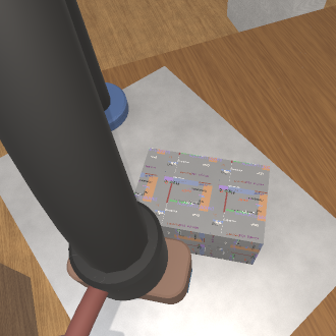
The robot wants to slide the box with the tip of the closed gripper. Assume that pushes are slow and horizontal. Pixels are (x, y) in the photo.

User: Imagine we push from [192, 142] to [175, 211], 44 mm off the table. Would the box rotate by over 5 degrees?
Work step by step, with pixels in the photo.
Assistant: In the photo, it goes mostly down.
The center of mass is at [201, 206].
The push's line passes left of the center of mass.
Pushing down, left of the center of mass, turns it counterclockwise.
Answer: Yes
